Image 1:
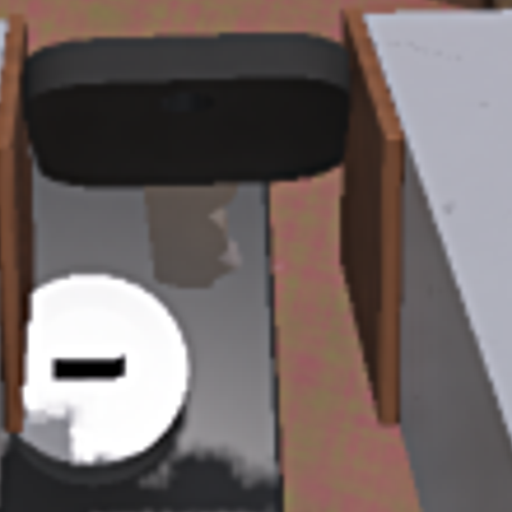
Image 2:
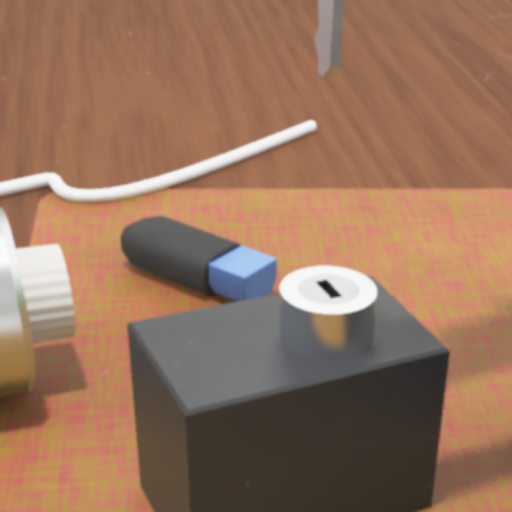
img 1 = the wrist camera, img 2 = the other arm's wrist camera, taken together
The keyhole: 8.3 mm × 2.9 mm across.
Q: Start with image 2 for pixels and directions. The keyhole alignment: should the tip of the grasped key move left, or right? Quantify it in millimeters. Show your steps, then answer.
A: Tip at x=325, y=74, keyhole at x=328, y=289
Gap along the axis ≈ 44.8 mm
Pushed straight in, it lands at x=318, y=265
Its miss has a component of 10.9 px left
Scale that way ≈ 4.45 px/mm
Offset = 10.9 / 4.45 = 2.4 mm
So: Right, 2.4 mm
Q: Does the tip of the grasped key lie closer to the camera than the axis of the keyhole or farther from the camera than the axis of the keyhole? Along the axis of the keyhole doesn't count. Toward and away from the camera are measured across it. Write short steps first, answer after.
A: Image 2: tip at x=325, y=74, keyhole at x=328, y=289
Image 1: tip at x=197, y=276, keyhole at x=89, y=368
Let g be the gap along the axis, d the offset away from image 2's camera, and s the offset to the right in image 2
s ≈ -2.4 mm
In image 2 it looks 44.5 mm out along the axis: 0.87 g + 0.49 d = 44.5
In image 1 it looks 10.7 mm across the axis (right is positive): 0.86 d - 0.51 s = 10.7
Solving: g = 44.9 mm, d = 11.0 mm
So: Farther
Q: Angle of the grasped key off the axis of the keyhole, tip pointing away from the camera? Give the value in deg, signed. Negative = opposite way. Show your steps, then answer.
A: If it were straight, the grasped key would be seen about 72° from end-on
It's seen about 70° from end-on
Its upper end leans 72 - 70 = 2° closer to the camera, so its tip points farther from the camera
So: 2
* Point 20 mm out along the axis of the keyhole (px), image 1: x=85, y=320
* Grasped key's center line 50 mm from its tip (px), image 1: x=186, y=87
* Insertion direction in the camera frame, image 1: [0.02, 0.38, 0.93]
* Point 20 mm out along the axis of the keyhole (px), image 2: x=332, y=206
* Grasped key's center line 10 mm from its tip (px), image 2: x=328, y=26
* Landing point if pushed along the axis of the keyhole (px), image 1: x=189, y=391
